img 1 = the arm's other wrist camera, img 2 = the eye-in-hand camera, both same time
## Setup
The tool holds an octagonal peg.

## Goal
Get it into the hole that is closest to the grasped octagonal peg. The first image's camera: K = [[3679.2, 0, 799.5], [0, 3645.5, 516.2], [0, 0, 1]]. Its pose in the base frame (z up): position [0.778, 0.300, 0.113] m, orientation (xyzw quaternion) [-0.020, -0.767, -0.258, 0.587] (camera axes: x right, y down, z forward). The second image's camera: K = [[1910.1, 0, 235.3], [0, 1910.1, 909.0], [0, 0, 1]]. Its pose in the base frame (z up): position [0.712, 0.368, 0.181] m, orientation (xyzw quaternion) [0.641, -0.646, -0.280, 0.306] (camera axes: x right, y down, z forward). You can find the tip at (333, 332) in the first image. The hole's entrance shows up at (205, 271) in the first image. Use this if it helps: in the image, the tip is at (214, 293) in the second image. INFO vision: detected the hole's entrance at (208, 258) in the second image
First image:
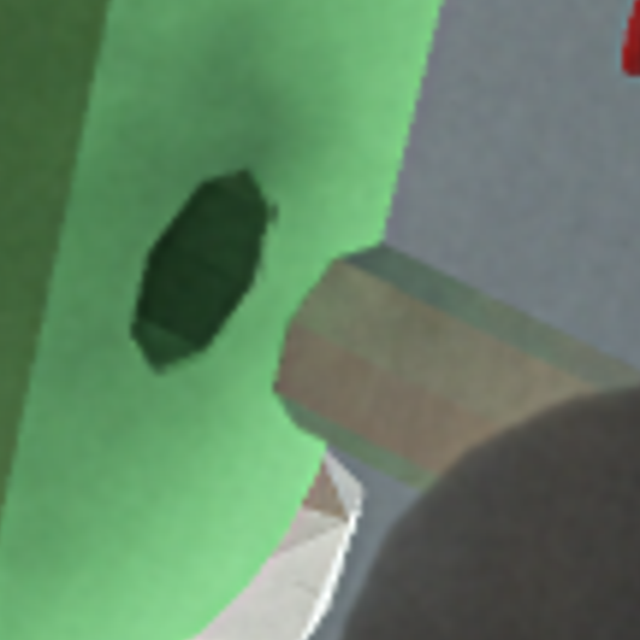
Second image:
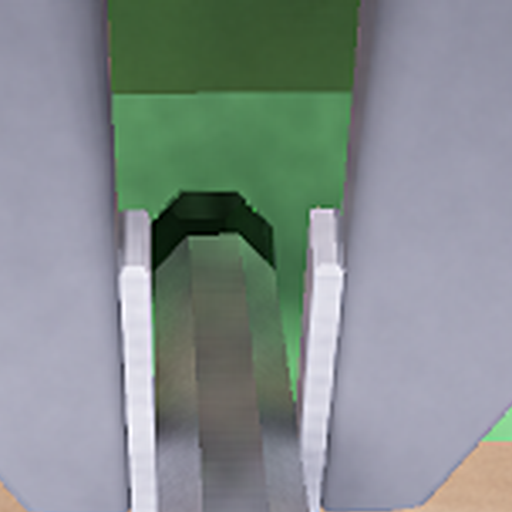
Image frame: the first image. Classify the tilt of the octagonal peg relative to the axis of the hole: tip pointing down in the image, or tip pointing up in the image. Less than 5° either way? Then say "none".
none
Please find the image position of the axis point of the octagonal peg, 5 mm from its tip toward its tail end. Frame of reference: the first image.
(428, 380)
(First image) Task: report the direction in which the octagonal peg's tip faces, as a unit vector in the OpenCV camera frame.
[-0.84, -0.43, 0.33]
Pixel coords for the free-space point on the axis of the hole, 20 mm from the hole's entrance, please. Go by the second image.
(217, 374)
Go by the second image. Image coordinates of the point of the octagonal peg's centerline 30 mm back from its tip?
(229, 497)
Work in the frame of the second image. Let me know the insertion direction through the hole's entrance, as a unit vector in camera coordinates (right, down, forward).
[-0.04, -0.63, 0.78]
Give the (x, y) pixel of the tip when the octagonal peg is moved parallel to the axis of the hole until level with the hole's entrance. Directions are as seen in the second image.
(211, 256)
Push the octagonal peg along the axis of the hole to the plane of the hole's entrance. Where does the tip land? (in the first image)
(205, 267)
